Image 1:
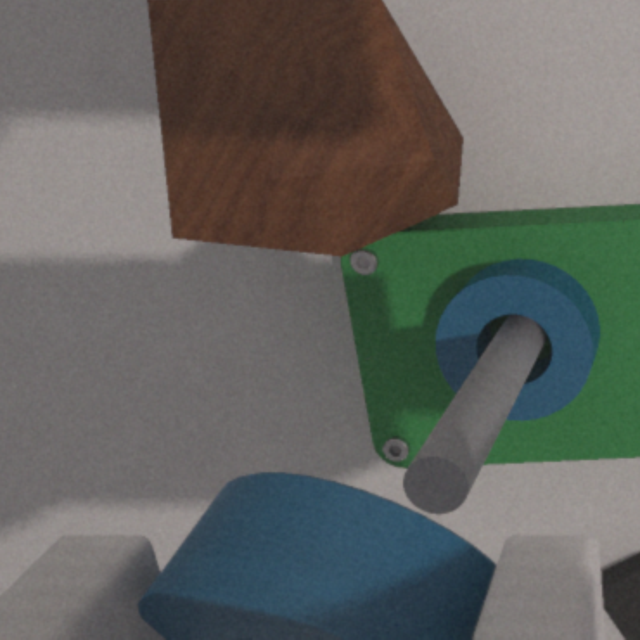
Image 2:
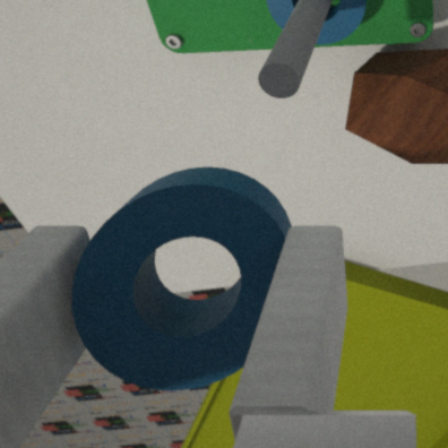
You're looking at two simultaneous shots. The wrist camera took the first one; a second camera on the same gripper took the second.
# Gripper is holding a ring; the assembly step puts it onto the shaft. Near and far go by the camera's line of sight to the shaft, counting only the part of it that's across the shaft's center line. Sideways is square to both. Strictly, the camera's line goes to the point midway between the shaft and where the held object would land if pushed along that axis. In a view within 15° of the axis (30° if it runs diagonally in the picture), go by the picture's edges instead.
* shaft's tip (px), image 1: [435, 485]
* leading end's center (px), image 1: [374, 560]
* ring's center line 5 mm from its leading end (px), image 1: [346, 612]
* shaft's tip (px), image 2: [279, 81]
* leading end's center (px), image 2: [202, 255]
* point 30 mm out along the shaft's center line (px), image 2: [234, 178]
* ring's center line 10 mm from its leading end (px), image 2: [189, 284]
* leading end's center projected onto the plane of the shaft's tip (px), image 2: [258, 131]
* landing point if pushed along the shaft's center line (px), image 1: [474, 396]

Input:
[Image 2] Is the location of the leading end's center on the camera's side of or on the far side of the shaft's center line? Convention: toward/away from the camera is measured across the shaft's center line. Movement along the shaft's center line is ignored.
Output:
far side

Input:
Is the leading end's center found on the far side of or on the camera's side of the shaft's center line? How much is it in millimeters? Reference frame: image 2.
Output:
15.1 mm to the far side

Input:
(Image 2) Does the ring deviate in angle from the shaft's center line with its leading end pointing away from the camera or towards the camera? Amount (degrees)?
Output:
30° away

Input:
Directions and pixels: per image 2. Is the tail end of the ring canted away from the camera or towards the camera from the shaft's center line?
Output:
towards
